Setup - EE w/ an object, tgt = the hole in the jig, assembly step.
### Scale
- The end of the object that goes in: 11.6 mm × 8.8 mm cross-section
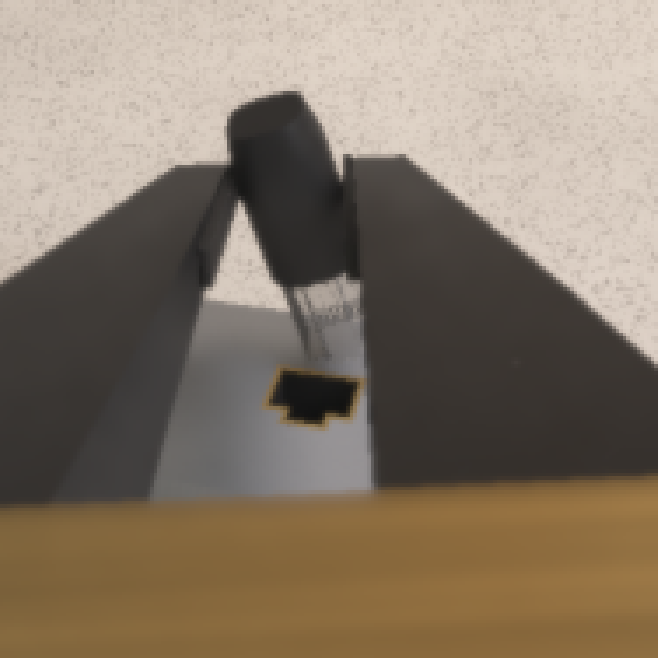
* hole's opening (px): (314, 392)
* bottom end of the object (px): (346, 337)
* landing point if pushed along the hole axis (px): (347, 361)
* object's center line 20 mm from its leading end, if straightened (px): (342, 229)

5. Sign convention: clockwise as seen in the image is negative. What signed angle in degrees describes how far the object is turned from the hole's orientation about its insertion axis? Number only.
15

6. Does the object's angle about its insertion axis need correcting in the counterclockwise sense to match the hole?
No.

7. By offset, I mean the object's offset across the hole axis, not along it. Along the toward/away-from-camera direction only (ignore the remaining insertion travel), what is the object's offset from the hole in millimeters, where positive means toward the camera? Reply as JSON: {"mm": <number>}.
{"mm": -6.1}

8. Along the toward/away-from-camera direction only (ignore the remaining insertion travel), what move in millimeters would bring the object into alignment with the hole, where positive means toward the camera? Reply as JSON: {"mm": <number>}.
{"mm": 6.1}

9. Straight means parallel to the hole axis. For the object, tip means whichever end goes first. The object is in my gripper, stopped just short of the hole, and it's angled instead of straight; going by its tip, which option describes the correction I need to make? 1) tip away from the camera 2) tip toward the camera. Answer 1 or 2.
1

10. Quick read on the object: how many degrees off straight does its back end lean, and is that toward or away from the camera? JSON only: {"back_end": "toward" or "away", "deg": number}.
{"back_end": "away", "deg": 5}

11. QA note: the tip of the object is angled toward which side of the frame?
Right
